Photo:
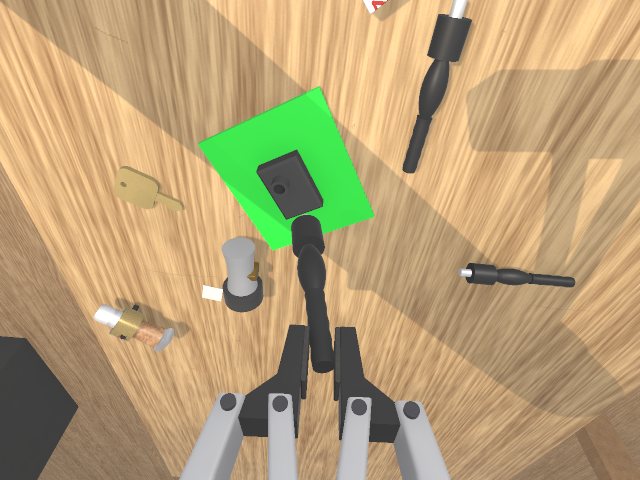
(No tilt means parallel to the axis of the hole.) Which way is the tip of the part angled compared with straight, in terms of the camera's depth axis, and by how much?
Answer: Away from the camera, 2°

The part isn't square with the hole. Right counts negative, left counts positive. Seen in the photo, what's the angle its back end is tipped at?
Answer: -8°

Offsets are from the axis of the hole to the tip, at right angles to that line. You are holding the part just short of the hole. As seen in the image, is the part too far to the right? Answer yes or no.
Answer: Yes

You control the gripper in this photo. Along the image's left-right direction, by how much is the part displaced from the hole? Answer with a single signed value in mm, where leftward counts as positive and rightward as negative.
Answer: -17.0 mm

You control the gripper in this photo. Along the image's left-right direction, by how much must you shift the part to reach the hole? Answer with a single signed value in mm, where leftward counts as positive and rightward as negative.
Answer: +17.0 mm
